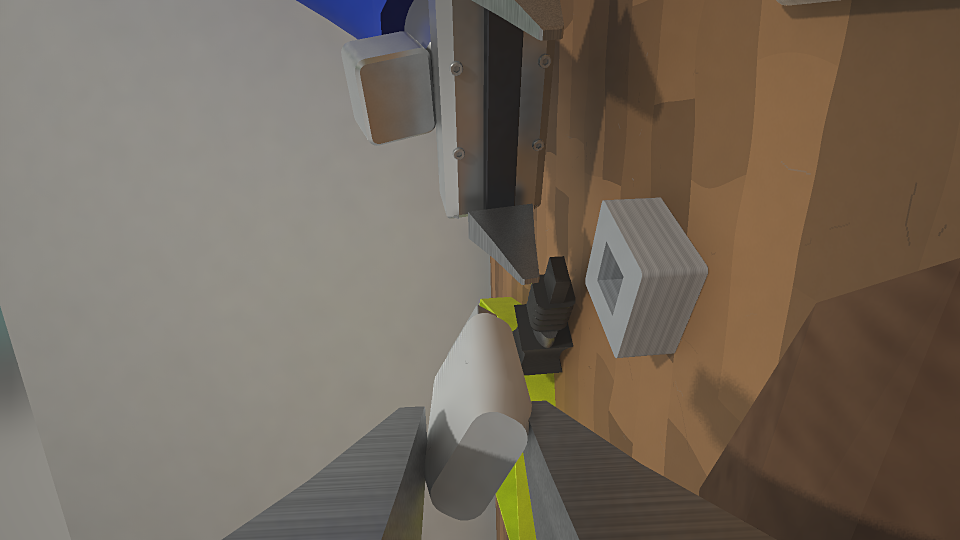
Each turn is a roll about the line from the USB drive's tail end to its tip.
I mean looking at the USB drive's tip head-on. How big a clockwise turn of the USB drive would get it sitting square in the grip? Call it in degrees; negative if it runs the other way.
32
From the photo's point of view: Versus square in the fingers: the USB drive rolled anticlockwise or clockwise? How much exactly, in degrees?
clockwise, 32°
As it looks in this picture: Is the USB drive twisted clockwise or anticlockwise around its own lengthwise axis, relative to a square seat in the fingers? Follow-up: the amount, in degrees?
clockwise, 32°
